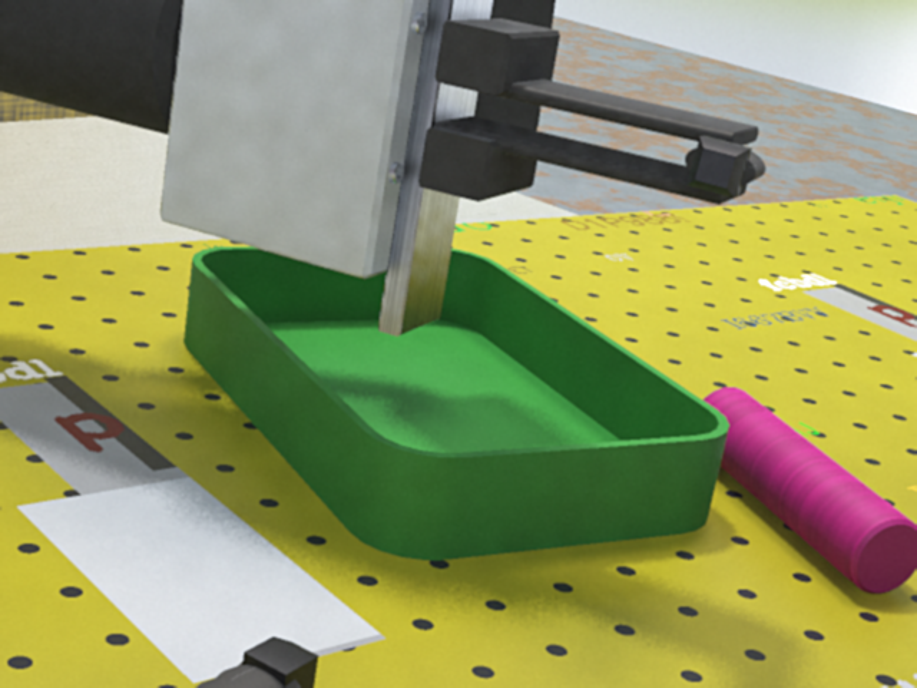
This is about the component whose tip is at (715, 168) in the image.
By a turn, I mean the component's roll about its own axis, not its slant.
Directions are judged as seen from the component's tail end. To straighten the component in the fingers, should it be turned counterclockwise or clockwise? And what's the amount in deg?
Clockwise, 3 degrees
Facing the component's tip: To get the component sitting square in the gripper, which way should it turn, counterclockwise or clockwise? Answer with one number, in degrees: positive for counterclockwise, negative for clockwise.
+3
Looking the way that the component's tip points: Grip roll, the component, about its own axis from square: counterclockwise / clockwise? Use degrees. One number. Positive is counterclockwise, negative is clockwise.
+3
